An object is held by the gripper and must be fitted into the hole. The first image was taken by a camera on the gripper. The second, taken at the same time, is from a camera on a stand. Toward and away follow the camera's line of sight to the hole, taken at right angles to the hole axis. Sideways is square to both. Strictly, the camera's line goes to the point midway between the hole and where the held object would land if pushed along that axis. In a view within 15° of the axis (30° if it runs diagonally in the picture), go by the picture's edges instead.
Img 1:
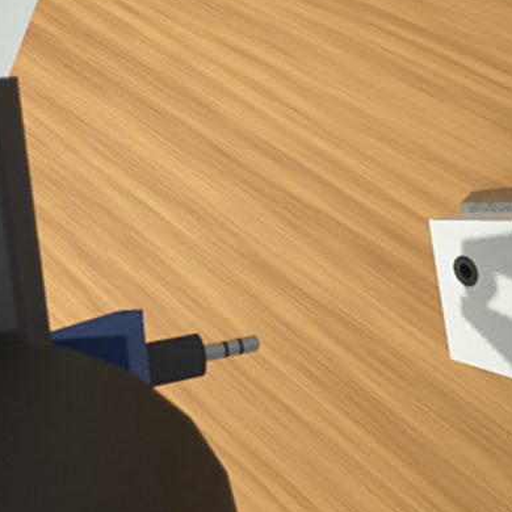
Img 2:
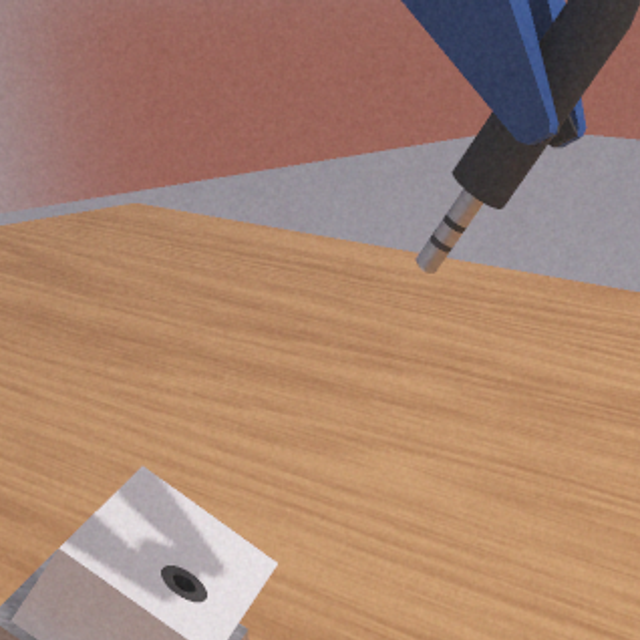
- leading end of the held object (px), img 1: [257, 342]
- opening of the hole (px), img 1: [465, 271]
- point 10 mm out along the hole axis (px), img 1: [437, 278]
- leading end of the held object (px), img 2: [423, 268]
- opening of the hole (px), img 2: [184, 584]
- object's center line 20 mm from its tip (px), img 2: [502, 154]
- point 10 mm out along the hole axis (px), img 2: [217, 537]
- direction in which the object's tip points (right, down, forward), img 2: [-0.55, 0.69, 0.46]
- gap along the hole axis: 62.5 mm
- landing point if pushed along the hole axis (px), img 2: [199, 579]
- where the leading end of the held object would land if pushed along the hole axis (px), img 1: [463, 286]
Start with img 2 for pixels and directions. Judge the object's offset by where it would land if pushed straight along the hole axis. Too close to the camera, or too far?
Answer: Too far.
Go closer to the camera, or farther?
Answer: Closer.
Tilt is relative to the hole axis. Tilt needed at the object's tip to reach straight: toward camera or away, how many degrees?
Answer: Toward, 4°
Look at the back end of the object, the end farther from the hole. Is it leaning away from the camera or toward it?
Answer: Toward it
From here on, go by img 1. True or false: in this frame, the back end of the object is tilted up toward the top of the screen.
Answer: True
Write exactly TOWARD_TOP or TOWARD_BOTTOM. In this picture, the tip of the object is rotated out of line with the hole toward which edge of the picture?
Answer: TOWARD_BOTTOM
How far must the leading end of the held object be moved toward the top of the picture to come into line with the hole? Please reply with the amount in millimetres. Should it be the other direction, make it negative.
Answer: 3.8
